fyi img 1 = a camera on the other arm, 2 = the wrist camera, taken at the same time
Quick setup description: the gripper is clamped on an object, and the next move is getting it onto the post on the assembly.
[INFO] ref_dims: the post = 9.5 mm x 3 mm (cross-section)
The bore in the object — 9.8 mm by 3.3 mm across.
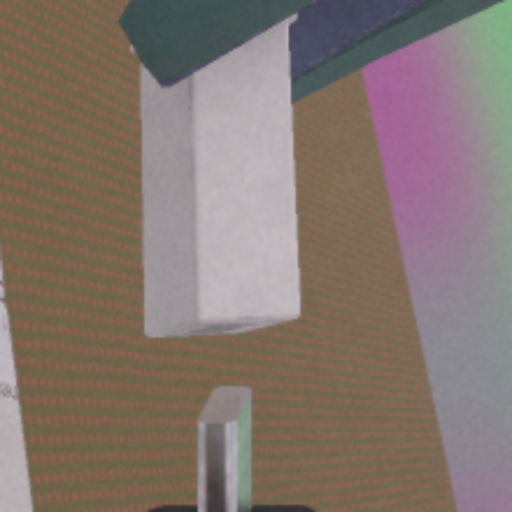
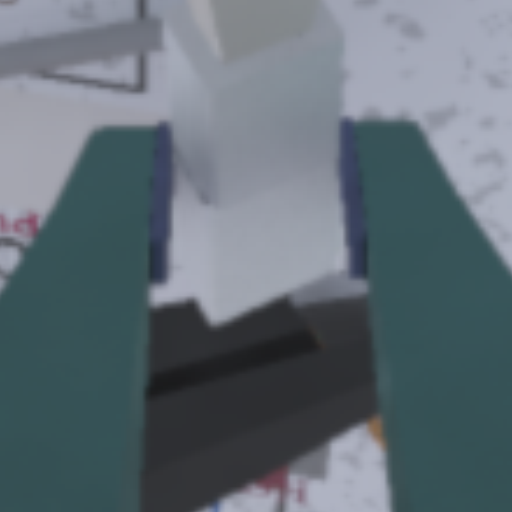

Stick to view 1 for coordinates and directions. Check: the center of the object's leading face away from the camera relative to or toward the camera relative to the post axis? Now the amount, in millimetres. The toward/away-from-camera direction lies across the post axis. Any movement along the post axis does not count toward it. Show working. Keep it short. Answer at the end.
View 1: leading end at x=219, y=328, post at x=225, y=403
View 2: leading end at x=258, y=269, post at x=333, y=285
Let g be the gap along the axis, d the offset away from view 1's camera, and s the offset to the right in view 1
s ≈ -0.4 mm
In view 1 it looks 5.3 mm out along the axis: 0.96 g + 0.29 d = 5.3
In view 2 it looks -5.6 mm across the axis (right is positive): 0.95 d - 0.3 s = -5.6
Solving: g = 7.3 mm, d = -6.0 mm
Answer: toward, 6.0 mm

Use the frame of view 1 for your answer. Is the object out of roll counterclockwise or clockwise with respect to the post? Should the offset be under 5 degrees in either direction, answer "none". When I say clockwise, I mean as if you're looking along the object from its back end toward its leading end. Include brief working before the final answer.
Across its leading end, its midline runs from x=168, y=331 to x=270, y=326
Matched to the post, that would run from x=167, y=332 to x=272, y=324
So it's rolled about 26° counterclockwise
Answer: counterclockwise

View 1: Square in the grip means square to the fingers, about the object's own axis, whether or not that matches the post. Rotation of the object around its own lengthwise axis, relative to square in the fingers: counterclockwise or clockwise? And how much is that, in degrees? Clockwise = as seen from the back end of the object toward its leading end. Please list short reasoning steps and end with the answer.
Across its leading end, its midline runs from x=168, y=331 to x=270, y=326
Square in the fingers, that would run from x=167, y=332 to x=272, y=324
So it's rolled about 26° counterclockwise
Answer: counterclockwise, 26 degrees

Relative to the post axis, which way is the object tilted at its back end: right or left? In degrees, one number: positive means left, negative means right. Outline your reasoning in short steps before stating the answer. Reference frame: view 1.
Leading end at x=219, y=328
10 mm back along its center line: x=215, y=192
If it were straight, that would be at x=219, y=192
The difference has a component of 3.6 px left
At about 13.68 px/mm, that's 3.6 / 13.68 = 0.3 mm
Its back end leans asin(0.3 / 10) = 2° that way, so its leading end points right
Answer: 2

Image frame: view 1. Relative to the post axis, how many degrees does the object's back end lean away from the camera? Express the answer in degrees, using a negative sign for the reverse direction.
17

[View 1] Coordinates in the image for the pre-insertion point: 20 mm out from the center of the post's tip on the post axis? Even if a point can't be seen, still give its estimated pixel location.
x=224, y=145

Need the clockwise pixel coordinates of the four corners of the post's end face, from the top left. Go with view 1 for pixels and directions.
x=215, y=386, x=252, y=386, x=235, y=423, x=195, y=423

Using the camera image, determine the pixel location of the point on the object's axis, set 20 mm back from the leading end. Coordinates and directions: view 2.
x=255, y=159

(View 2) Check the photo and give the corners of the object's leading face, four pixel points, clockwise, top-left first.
x=179, y=268, x=302, y=214, x=337, y=270, x=212, y=327

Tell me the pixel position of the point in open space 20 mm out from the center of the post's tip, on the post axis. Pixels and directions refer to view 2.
x=277, y=198

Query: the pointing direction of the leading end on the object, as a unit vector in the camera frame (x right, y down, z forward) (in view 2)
[0.00, 0.59, 0.81]

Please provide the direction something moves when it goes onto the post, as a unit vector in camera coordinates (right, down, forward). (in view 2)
[0.29, 0.50, 0.81]

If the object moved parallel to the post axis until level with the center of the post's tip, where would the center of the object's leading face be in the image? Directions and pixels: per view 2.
x=279, y=299

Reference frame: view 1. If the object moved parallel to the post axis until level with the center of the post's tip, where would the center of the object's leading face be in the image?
x=220, y=428

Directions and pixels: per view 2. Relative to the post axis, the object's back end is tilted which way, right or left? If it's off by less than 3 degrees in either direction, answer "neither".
right
